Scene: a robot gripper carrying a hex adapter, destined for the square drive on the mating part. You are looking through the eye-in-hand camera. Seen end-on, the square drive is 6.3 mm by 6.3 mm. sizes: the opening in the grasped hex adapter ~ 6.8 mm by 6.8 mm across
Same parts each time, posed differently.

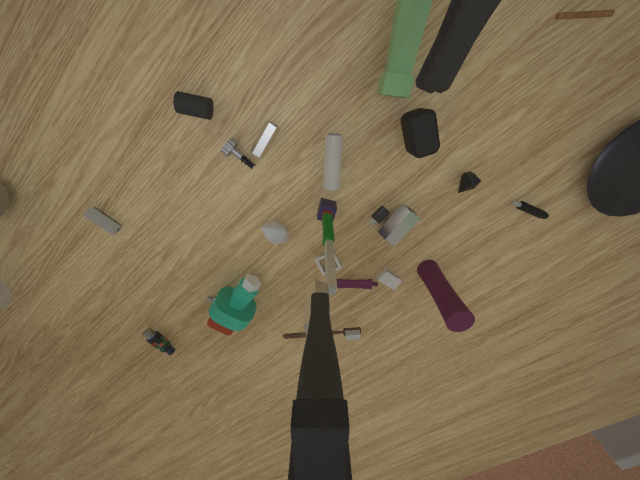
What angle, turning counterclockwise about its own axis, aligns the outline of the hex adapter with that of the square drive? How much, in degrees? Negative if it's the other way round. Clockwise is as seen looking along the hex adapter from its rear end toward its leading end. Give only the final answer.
5.5
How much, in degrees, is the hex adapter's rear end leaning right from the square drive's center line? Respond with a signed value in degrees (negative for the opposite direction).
0.0
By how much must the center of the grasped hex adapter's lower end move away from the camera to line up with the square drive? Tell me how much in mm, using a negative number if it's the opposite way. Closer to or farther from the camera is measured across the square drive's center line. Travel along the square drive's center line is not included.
2
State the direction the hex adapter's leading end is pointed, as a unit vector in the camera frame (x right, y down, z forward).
[0.00, -0.46, 0.89]
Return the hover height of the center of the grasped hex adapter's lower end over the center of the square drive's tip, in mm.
0 mm

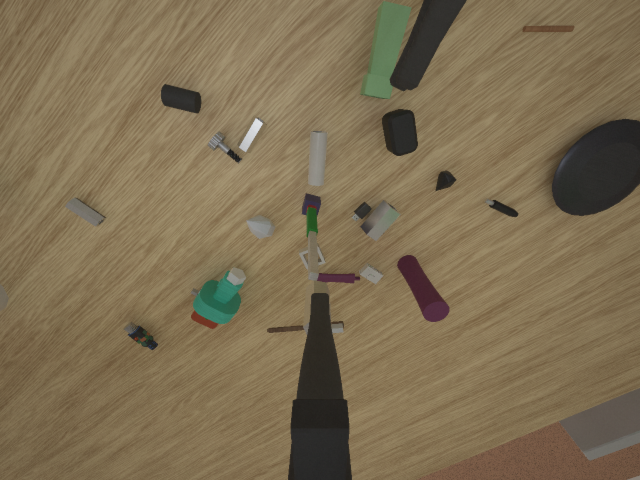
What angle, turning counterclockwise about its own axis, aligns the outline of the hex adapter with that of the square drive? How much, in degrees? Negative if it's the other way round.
-3.5
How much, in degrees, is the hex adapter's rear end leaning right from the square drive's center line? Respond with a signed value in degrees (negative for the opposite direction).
-2.2
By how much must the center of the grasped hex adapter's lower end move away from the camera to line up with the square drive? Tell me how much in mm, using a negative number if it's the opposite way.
-1
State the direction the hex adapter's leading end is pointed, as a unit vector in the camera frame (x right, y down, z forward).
[0.00, -0.46, 0.89]
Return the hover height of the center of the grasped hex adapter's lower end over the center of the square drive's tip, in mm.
13 mm

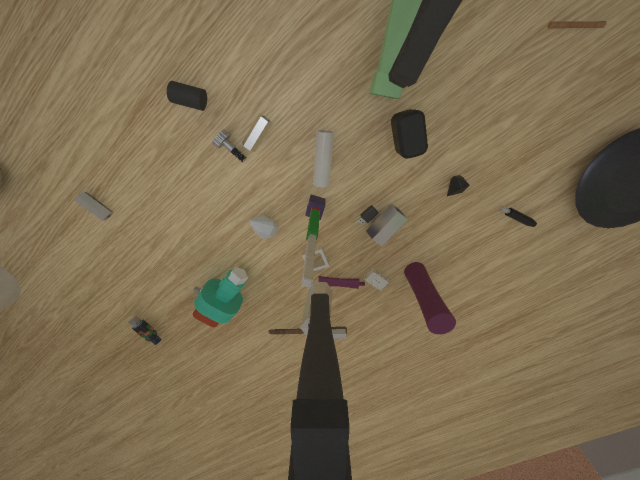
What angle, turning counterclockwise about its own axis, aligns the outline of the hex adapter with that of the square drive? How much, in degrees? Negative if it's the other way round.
-16.8
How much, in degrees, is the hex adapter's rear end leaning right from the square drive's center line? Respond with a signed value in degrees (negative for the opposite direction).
-4.2
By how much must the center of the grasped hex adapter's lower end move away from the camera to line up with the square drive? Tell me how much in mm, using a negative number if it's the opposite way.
-2
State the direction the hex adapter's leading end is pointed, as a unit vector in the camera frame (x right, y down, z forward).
[0.10, -0.43, 0.90]
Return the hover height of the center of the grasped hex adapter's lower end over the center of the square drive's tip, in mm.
3 mm

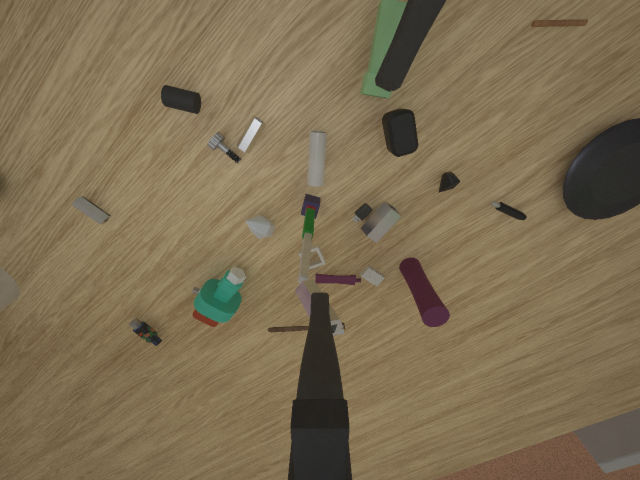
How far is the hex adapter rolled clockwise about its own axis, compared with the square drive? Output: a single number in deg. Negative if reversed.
-3.2
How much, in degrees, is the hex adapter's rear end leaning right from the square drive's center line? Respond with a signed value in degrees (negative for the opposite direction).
26.7
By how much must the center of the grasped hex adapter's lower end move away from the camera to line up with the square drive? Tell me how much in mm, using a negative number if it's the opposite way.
3
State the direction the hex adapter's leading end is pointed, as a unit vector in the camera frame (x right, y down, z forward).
[-0.43, -0.52, 0.74]
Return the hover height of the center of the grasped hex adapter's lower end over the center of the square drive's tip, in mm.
12 mm

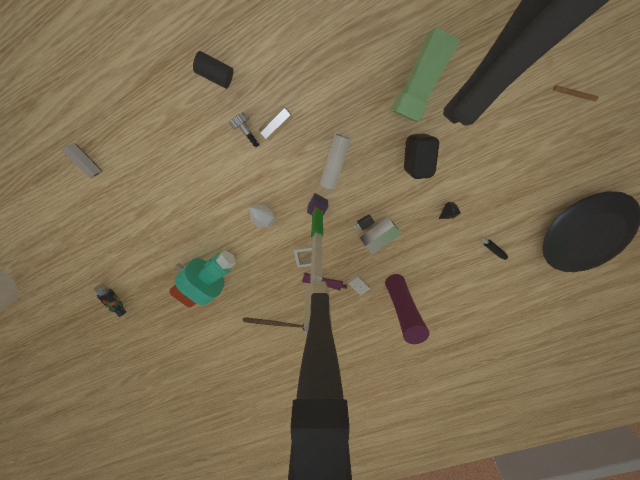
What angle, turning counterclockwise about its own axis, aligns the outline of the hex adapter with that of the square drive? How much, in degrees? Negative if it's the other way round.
-19.4
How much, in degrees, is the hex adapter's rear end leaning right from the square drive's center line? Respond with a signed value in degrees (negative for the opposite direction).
1.2
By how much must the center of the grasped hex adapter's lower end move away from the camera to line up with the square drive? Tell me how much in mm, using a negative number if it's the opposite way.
1
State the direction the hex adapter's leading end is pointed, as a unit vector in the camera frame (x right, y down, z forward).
[-0.02, -0.47, 0.88]
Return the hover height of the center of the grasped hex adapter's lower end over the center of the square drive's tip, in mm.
11 mm

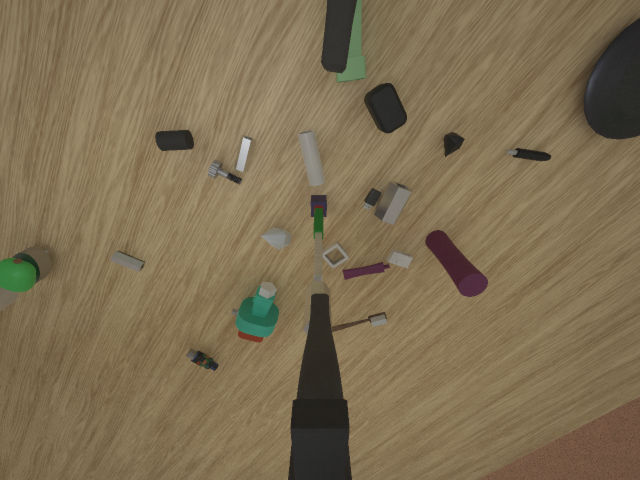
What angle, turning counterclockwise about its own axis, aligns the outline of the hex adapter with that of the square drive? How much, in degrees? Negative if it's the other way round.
0.0
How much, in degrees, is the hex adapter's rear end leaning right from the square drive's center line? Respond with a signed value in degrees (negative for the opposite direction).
0.0
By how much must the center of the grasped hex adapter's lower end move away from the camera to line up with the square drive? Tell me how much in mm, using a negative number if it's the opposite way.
0
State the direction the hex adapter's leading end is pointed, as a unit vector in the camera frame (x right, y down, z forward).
[0.00, -0.46, 0.89]
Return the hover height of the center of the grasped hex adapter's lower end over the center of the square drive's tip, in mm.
10 mm

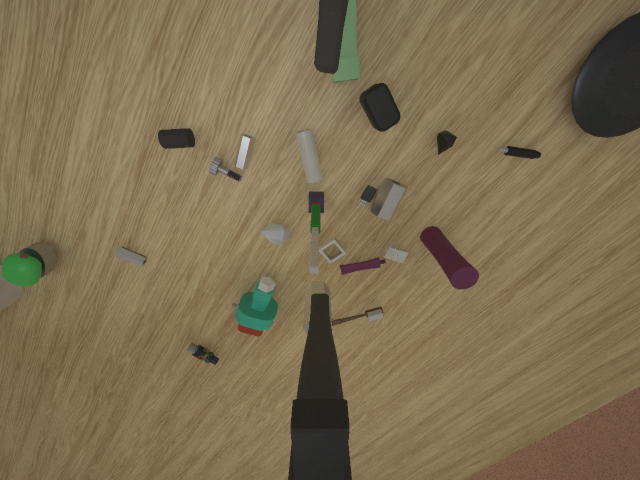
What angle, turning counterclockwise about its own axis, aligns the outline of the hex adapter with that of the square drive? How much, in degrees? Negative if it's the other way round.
0.0
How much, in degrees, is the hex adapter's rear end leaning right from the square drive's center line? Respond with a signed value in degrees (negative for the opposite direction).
0.0
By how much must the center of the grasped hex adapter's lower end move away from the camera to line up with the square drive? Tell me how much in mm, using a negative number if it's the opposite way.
0
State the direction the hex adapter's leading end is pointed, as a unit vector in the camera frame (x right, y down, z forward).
[0.00, -0.46, 0.89]
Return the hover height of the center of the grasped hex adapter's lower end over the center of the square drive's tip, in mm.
21 mm
